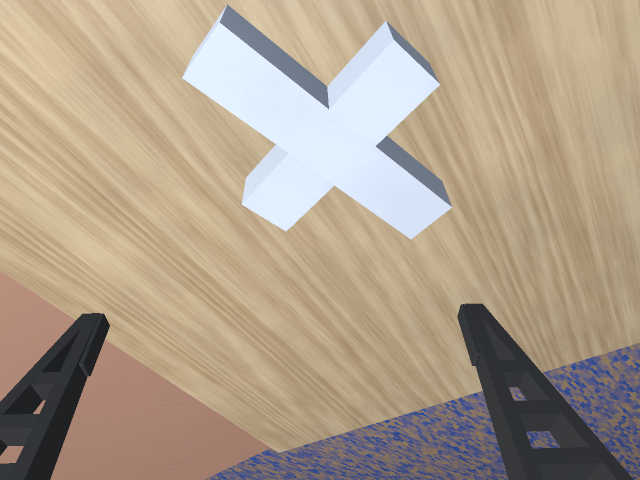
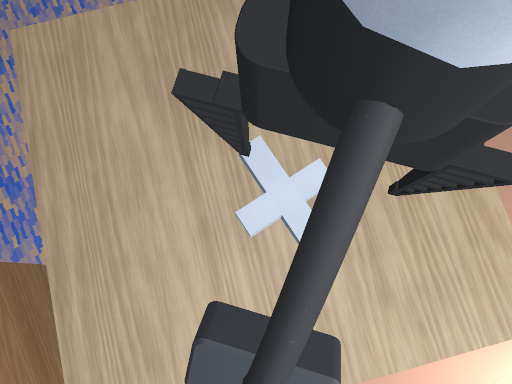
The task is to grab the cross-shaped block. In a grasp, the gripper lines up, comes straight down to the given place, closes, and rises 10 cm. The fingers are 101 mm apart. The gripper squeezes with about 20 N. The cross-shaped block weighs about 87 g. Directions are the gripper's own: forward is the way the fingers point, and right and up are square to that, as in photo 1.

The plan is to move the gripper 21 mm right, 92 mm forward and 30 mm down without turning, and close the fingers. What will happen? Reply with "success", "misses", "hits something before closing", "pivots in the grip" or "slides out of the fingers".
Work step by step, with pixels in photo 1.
Open fingertips: [233, 205] and [444, 200]
Their height above the table: 7 mm
Way in: clear.
The fingers overlap it by 14 mm from their tips.
They meet a corner or a slope.
That's too steep for friction to hold.
Answer: slides out of the fingers
